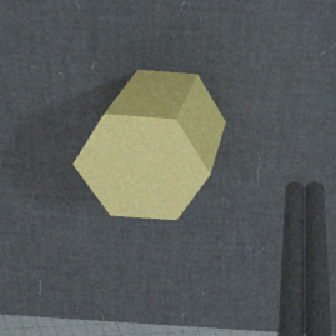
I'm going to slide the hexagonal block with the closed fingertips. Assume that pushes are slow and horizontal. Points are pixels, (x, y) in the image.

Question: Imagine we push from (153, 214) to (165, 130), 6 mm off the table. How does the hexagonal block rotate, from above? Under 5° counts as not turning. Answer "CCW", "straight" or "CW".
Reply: straight
